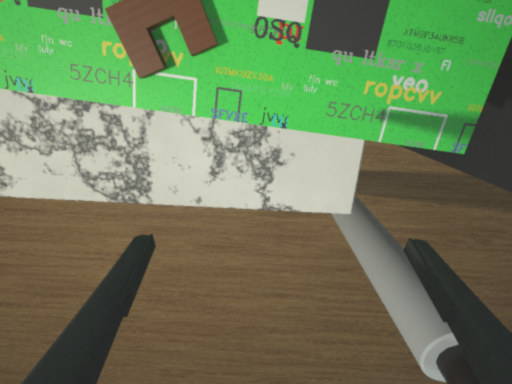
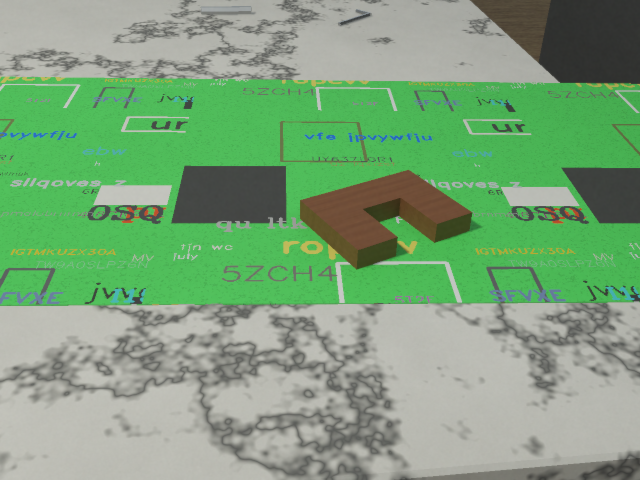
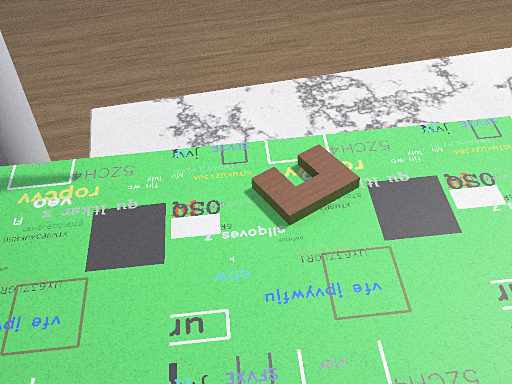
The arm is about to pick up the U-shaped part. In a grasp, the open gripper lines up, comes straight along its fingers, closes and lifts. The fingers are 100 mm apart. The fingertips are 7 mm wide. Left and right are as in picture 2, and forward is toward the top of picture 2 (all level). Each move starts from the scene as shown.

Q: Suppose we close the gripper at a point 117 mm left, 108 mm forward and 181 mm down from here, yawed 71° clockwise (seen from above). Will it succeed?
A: Yes

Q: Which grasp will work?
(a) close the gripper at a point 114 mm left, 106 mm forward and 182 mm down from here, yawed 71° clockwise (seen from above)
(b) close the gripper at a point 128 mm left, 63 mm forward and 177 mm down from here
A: (a)

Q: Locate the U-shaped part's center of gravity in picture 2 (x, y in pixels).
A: [381, 213]

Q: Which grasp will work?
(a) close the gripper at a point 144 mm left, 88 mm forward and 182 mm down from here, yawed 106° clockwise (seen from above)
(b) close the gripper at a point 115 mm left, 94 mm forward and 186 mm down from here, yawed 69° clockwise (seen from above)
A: (b)

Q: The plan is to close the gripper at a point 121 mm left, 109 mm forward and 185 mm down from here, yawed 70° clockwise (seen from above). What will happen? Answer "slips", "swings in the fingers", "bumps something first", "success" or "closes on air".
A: success

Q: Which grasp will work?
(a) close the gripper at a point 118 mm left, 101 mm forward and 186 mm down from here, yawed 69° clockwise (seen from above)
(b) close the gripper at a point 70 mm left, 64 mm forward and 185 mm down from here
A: (a)

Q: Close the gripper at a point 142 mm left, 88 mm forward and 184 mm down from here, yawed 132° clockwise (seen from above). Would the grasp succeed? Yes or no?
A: No

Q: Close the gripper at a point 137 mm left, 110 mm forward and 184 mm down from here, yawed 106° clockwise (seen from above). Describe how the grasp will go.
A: It slips out as the fingers close.

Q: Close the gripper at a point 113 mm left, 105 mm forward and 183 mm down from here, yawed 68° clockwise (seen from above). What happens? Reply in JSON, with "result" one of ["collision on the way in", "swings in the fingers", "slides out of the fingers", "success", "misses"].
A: {"result": "success"}
